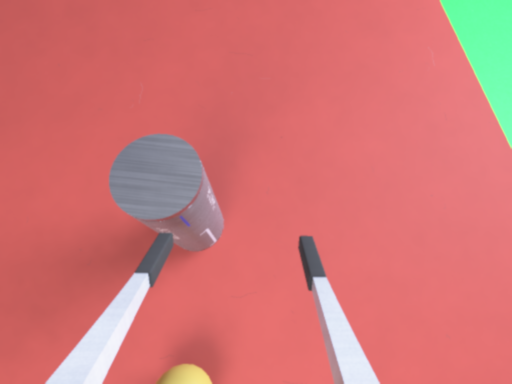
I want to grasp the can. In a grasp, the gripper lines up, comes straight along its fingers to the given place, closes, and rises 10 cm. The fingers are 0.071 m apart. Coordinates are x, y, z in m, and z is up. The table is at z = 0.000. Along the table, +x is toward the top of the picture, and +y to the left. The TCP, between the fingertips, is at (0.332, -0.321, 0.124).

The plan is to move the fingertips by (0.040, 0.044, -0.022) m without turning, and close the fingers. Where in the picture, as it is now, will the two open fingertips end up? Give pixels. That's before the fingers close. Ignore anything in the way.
(122, 185) and (227, 187)

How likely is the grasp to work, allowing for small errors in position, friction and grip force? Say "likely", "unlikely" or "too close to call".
likely
